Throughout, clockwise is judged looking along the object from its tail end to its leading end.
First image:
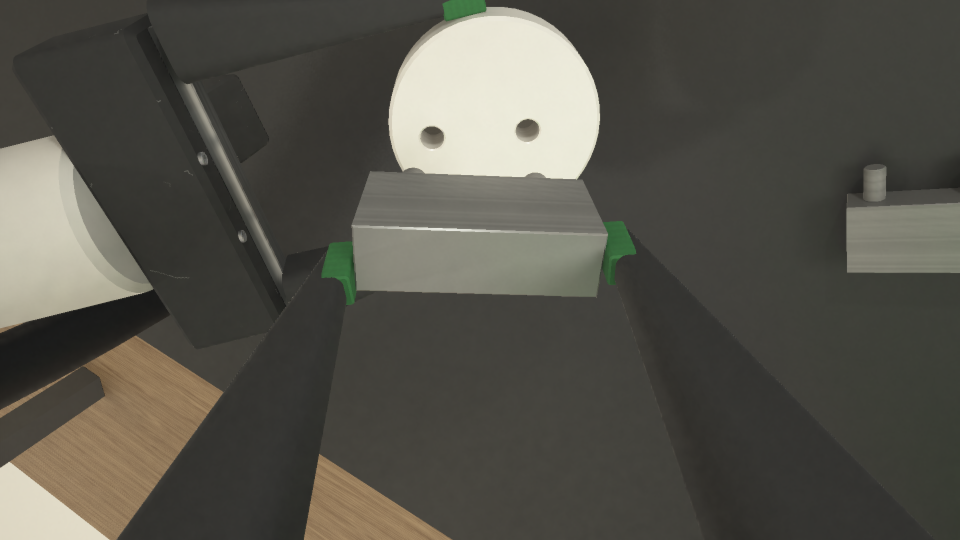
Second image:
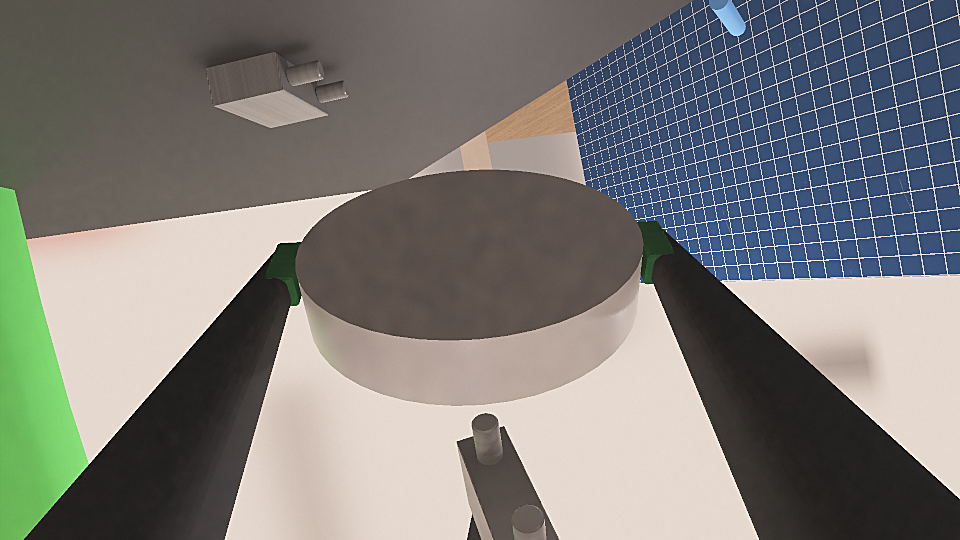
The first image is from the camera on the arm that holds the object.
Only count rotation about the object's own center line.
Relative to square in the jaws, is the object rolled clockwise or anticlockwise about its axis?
clockwise
